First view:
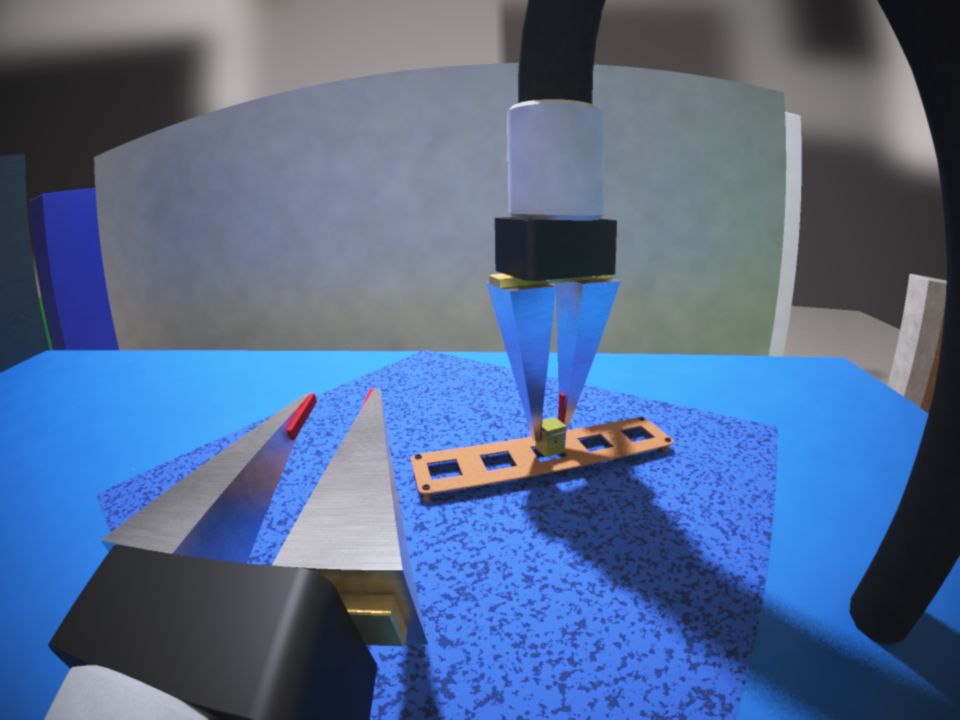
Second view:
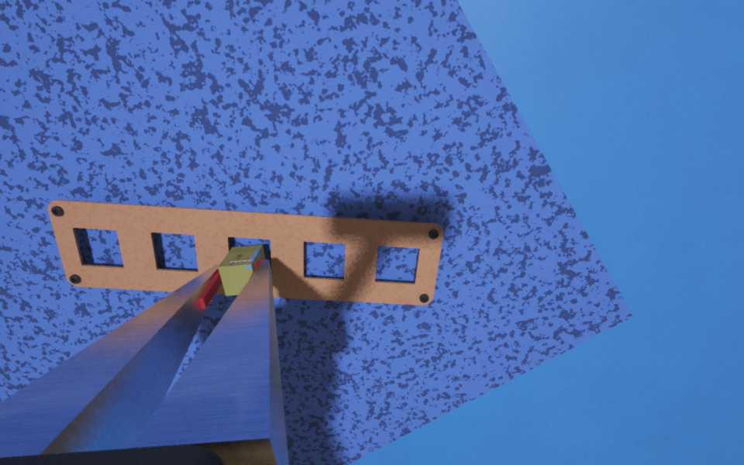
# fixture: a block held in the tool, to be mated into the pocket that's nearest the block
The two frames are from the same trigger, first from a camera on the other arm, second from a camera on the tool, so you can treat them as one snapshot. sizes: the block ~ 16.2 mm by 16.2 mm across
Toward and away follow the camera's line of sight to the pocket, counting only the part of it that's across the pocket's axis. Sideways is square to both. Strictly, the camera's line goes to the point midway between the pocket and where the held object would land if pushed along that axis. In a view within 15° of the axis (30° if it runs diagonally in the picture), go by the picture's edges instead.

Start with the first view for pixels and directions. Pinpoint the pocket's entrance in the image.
(548, 451)
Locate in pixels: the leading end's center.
(549, 450)
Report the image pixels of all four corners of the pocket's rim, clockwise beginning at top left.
(529, 446), (556, 441), (568, 456), (540, 461)
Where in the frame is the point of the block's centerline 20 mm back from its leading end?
(551, 426)
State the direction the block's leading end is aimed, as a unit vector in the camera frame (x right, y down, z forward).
[0.02, 0.94, 0.34]
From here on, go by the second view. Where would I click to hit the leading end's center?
(250, 259)
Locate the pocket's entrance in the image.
(250, 257)
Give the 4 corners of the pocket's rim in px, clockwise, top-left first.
(227, 236), (270, 239), (271, 276), (230, 274)
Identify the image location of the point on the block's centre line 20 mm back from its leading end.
(239, 278)
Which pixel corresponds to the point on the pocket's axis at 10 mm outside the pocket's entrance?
(244, 265)
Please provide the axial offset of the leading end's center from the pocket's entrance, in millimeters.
1 mm
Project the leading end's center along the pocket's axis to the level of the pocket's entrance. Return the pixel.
(251, 258)
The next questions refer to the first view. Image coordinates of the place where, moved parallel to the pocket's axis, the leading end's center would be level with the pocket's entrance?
(549, 451)
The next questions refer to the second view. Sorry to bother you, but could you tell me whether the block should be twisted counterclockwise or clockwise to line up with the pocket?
Clockwise
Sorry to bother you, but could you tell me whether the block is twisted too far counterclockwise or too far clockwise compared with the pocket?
Counterclockwise
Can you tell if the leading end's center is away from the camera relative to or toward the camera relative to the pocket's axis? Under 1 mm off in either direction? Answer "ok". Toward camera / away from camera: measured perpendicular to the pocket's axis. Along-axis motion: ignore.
ok
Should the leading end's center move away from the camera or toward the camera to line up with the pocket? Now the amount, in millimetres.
0 mm
